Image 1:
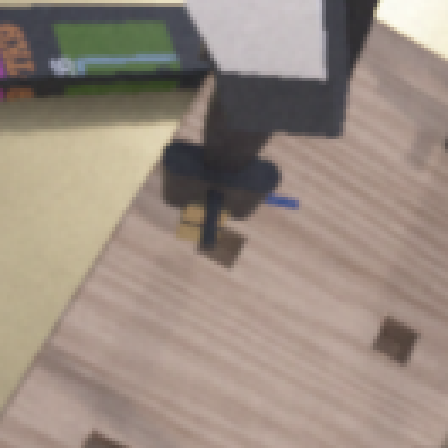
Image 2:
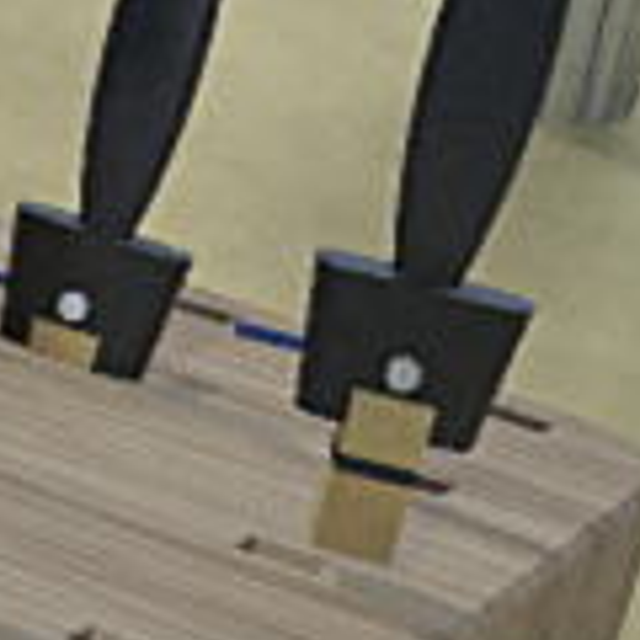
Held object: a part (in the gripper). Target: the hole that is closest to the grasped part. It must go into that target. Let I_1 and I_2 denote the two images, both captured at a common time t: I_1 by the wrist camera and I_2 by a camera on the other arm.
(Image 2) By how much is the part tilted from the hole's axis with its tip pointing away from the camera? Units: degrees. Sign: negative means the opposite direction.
3
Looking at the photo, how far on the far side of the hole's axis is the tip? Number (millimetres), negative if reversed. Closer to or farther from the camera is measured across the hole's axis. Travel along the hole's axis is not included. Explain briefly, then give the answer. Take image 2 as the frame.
Image 2: tip at x=348, y=544, hole at x=284, y=552
Image 1: tip at x=197, y=225, hole at x=221, y=244
Let g be the gap along the axis, d the offset away from image 2's camera, and s the offset to the right in image 2
s ≈ 4.4 mm
In image 2 it looks 2.0 mm out along the axis: 0.97 g + 0.25 d = 2.0
In image 1 it looks 1.1 mm out along the axis: 0.35 g - 0.92 d - 0.15 s = 1.1
Solving: g = 2.3 mm, d = -1.0 mm
So: -1.0
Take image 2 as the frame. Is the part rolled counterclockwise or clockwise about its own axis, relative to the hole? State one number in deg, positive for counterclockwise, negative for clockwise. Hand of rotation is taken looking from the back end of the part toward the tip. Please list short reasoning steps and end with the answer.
Across its tip, its midline runs from x=309, y=534 to x=387, y=554
Matched to the hole, that would run from x=311, y=531 to x=385, y=558
So it's rolled about 19° counterclockwise
So: 19
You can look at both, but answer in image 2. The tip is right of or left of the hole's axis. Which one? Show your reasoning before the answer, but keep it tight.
Tip at x=348, y=544, hole at x=284, y=552
Gap along the axis ≈ 2.3 mm
Pushed straight in, it lands at x=340, y=573
Its miss has a component of 59.3 px right
Scale that way ≈ 13.36 px/mm
Offset = 59.3 / 13.36 = 4.4 mm
So: Right
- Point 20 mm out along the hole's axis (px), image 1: x=243, y=198
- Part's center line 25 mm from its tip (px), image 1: x=227, y=154
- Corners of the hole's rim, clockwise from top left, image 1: x=213, y=218, x=247, y=237, x=229, y=270, x=194, y=250
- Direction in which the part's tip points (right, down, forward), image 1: [-0.31, 0.33, 0.89]
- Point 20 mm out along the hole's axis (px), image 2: x=357, y=304
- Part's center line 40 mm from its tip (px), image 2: x=496, y=37
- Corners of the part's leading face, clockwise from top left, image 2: x=308, y=522, x=385, y=542, x=389, y=567, x=310, y=547
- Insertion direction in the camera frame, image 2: [-0.25, 0.94, 0.23]
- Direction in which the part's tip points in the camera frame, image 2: [-0.23, 0.93, 0.28]
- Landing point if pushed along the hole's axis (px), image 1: x=195, y=230
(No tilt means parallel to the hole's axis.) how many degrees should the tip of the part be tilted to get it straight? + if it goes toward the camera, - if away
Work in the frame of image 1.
-3°
